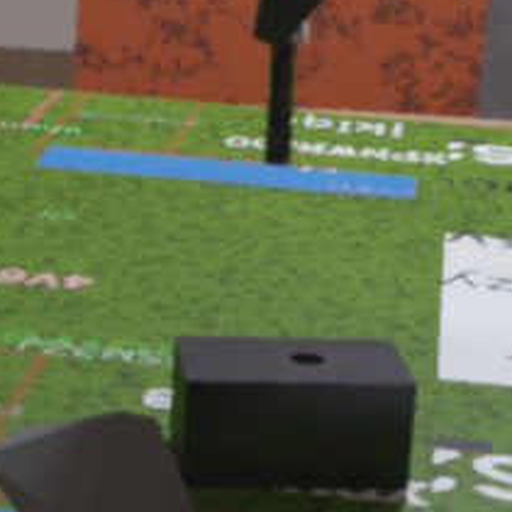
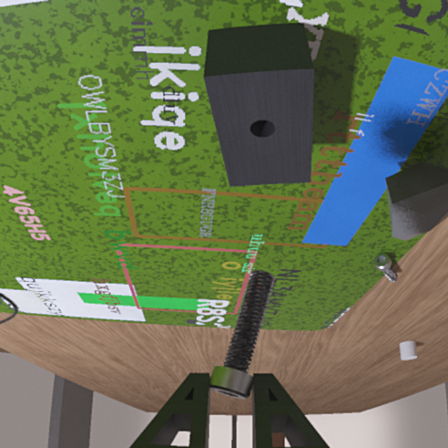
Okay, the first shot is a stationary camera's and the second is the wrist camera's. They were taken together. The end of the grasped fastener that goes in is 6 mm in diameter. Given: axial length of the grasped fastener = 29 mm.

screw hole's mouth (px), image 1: [307, 358]
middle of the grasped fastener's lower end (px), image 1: [276, 166]
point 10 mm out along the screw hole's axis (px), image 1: [310, 310]
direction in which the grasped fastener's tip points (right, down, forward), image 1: [-0.06, 1.00, -0.02]
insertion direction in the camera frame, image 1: [-0.06, 0.97, 0.25]
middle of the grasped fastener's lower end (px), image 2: [263, 275]
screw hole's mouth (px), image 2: [262, 128]
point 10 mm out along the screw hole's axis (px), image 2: [263, 156]
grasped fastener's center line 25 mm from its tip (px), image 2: [233, 376]
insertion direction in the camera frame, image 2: [0.02, -0.91, 0.41]
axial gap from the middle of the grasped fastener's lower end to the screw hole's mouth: 39 mm
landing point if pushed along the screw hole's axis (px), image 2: [260, 149]
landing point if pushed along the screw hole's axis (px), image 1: [263, 355]
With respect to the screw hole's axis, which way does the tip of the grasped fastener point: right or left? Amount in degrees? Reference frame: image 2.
right, 15.7°
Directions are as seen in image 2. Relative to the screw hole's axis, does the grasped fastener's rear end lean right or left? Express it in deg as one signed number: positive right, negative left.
-15.7
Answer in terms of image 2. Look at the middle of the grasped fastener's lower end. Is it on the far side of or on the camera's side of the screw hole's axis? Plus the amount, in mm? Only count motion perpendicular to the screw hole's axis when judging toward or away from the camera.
far side, 9 mm
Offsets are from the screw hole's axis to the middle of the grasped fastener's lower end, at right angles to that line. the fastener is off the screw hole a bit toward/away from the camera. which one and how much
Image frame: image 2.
away, 9 mm
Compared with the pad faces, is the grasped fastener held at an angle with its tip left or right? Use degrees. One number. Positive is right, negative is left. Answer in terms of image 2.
16.0
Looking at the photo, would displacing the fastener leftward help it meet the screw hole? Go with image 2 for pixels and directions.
No
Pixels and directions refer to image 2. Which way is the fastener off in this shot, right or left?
It's off to the left.
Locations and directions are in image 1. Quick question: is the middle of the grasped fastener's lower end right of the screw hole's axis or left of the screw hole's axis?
left
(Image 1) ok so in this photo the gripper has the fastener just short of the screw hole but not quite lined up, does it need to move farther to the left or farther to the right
farther to the right
